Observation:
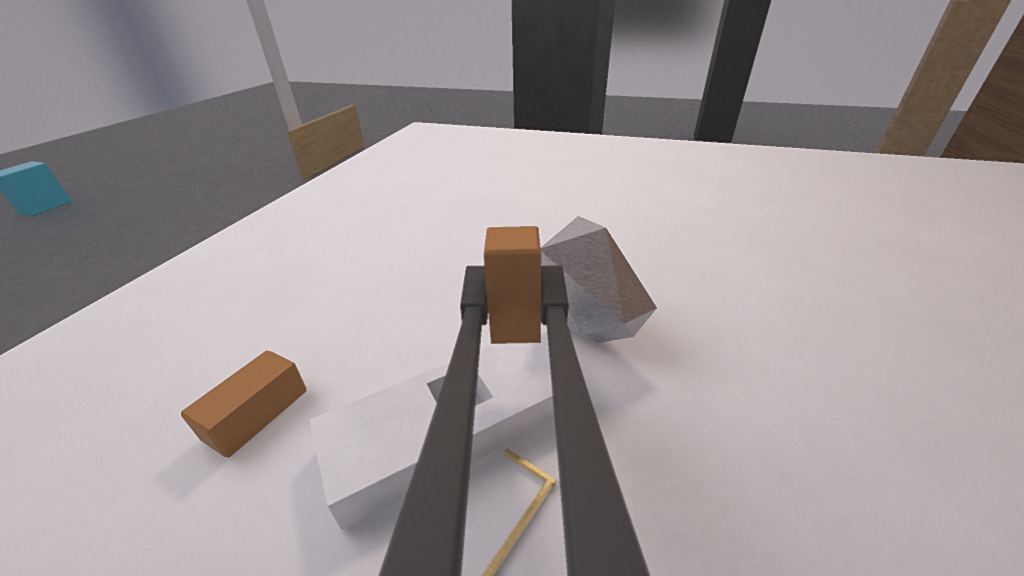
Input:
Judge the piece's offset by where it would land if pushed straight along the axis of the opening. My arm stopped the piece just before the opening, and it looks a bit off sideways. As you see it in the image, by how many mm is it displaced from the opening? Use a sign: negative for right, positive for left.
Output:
-26.3 mm

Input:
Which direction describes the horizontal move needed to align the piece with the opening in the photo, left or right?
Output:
Left

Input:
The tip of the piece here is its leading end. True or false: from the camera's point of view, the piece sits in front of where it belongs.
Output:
False

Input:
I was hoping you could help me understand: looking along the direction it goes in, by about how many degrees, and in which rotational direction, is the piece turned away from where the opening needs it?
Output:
29.7° clockwise

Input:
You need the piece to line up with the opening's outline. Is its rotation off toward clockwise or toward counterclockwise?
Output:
It's off toward clockwise.

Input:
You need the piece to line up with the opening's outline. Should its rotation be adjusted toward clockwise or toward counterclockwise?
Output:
It should be adjusted toward counterclockwise.

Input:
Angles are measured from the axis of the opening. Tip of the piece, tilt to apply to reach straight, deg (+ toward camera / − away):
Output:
-1.8°

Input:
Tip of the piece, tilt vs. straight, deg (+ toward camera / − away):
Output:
1.8°
